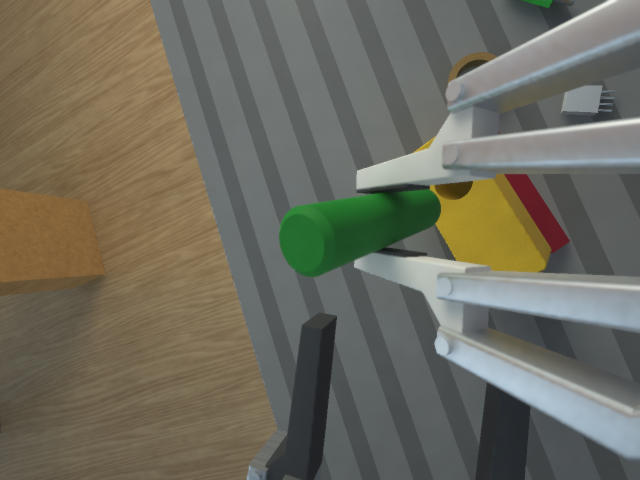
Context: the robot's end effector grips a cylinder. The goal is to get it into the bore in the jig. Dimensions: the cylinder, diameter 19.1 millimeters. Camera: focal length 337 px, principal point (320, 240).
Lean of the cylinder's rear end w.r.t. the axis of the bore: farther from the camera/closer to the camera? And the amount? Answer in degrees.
Farther, 1 deg

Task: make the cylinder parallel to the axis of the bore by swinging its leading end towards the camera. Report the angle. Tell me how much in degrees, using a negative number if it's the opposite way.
-1

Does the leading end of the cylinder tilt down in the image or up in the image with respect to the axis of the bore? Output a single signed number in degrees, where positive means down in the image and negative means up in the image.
-2

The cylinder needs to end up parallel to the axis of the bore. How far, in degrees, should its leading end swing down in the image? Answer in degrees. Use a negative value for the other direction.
+2

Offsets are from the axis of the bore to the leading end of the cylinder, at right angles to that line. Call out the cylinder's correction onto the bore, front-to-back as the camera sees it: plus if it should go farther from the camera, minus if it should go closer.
-5.4 mm

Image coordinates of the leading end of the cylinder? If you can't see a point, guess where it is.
(420, 208)

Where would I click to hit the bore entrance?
(452, 181)

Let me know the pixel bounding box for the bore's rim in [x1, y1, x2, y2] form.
[434, 162, 472, 200]

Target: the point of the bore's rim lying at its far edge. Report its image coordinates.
(434, 183)

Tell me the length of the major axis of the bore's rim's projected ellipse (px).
40 px

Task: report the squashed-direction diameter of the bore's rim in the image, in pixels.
37 px

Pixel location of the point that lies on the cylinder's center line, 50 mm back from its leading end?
(364, 224)

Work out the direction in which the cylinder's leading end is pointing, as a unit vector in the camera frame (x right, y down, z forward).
[0.61, -0.18, 0.78]

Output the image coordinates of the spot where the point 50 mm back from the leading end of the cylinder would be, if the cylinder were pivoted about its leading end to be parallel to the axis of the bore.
(366, 219)

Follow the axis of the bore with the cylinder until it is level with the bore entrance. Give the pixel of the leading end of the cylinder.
(443, 203)
